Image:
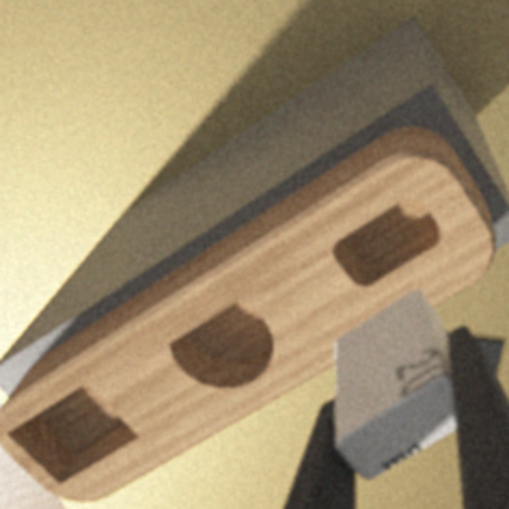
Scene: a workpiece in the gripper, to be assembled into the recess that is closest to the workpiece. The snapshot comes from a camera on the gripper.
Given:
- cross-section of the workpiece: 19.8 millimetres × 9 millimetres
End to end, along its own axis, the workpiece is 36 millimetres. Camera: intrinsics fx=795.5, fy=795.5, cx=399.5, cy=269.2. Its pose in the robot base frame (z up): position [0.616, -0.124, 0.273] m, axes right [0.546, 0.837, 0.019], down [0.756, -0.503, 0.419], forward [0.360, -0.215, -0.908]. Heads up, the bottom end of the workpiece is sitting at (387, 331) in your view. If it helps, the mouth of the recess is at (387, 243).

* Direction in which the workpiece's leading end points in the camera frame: [-0.08, -0.34, 0.94]
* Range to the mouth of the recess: 18.1 cm
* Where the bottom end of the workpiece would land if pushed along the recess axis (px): (387, 259)
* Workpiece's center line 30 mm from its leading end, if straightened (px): (388, 425)
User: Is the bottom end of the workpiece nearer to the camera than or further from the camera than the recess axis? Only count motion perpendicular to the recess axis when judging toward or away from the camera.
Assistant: Further
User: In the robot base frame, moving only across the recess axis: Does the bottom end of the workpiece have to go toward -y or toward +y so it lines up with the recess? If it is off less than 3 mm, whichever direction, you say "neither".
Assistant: neither
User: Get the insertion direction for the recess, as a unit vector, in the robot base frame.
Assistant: [0.00, 0.00, -1.00]
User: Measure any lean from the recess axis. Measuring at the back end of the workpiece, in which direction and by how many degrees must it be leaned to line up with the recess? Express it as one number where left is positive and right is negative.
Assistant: +3.8°
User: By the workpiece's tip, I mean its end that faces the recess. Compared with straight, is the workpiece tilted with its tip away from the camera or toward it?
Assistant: It's tilted with its tip away from the camera.
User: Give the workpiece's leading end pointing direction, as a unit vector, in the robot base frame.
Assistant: [0.04, -0.10, -0.99]
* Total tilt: 6.2 degrees
